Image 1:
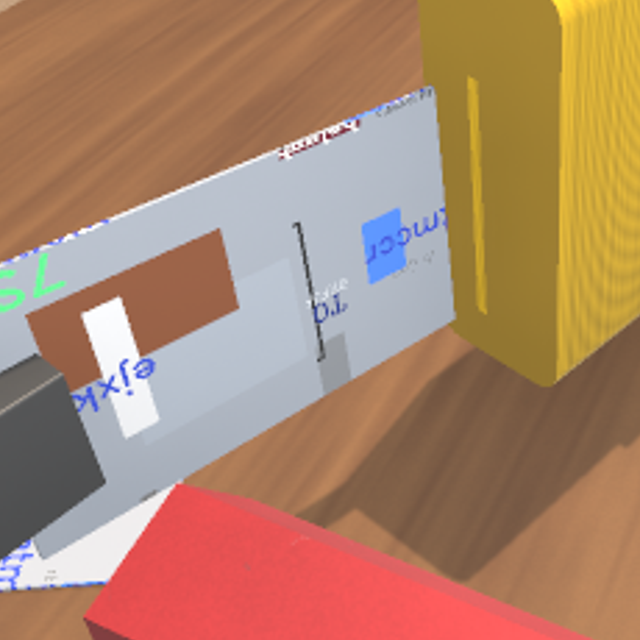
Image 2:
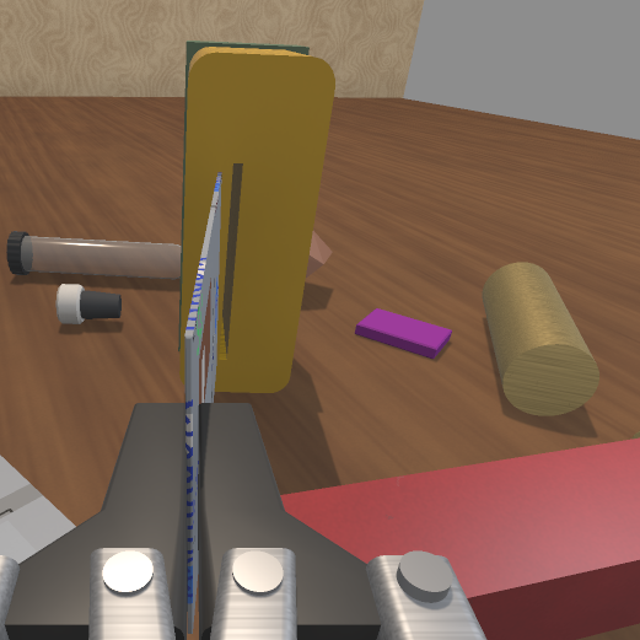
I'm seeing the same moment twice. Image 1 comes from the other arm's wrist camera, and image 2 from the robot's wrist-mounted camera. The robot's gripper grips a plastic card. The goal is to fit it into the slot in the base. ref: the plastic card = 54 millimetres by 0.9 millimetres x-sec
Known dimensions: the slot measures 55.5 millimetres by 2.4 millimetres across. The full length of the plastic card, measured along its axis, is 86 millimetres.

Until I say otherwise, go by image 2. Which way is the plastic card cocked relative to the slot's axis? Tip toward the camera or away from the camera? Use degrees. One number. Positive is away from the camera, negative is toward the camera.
1
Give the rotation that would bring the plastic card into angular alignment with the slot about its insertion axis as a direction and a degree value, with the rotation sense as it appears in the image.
clockwise 2 deg
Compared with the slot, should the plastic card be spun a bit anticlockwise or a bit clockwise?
clockwise
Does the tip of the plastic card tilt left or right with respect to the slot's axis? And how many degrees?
5° right
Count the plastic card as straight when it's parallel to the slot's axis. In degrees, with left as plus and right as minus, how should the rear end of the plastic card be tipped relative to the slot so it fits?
-5°
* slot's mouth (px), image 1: [477, 204]
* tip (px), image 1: [444, 210]
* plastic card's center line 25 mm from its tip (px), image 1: [336, 265]
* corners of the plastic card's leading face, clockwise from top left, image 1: [432, 91], [435, 93], [455, 313], [452, 311]
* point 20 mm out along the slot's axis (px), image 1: [400, 250]
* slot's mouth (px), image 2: [229, 271]
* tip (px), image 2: [217, 280]
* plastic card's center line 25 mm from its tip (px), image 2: [212, 320]
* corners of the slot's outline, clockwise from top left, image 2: [233, 163], [243, 163], [227, 360], [219, 359]
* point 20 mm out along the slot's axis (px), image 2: [234, 301]
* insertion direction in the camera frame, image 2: [0.00, -0.55, 0.84]
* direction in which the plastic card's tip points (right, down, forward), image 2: [0.08, -0.54, 0.84]
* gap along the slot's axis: 0.54 cm
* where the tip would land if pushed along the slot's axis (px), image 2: [216, 272]
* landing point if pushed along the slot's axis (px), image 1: [464, 198]
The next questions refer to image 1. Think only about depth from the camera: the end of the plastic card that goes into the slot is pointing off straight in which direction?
Toward the camera
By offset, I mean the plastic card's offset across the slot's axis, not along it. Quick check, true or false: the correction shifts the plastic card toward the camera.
True
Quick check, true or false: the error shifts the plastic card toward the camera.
False
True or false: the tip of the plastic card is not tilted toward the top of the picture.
True
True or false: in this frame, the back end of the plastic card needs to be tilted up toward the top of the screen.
False
